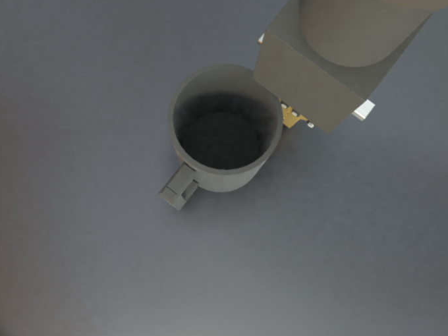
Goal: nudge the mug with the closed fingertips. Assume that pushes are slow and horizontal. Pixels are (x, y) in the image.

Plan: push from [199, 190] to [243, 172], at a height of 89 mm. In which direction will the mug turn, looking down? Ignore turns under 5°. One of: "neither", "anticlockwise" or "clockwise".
anticlockwise
